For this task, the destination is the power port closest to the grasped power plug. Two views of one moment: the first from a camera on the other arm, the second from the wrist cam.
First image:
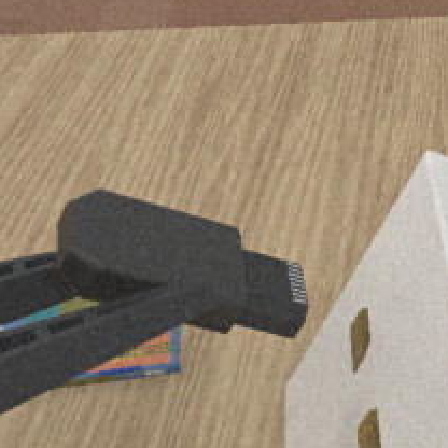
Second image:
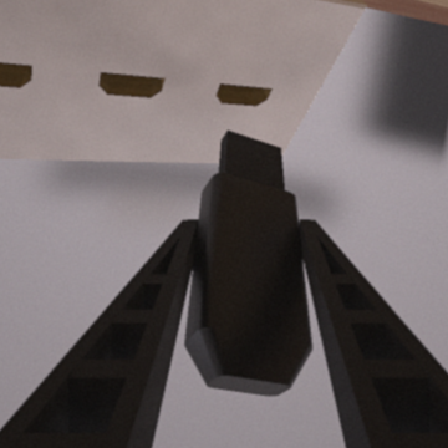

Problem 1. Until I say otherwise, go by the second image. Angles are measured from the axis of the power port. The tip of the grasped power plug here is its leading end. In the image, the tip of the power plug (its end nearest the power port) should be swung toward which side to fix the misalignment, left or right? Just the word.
left
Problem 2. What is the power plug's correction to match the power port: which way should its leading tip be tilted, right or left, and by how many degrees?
Left, 11 degrees
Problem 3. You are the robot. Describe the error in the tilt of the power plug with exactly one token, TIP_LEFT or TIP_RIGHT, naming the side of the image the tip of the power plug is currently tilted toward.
TIP_RIGHT
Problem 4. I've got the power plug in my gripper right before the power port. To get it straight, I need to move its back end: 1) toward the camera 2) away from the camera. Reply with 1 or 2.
2
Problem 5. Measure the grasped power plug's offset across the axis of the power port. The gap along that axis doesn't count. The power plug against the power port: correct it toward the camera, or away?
toward the camera
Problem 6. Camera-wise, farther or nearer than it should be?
Farther
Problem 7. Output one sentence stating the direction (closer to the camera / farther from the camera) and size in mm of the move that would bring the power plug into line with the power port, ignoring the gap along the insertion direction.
Move it 3.4 mm closer to the camera.
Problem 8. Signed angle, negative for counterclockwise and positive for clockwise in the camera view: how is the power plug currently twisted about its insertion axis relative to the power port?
8°
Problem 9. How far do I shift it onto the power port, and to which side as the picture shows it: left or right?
2.3 mm to the right
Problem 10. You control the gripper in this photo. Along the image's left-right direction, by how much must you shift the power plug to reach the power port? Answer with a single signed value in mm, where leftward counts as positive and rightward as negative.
-2.3 mm
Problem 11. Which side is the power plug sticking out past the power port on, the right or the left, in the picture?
left
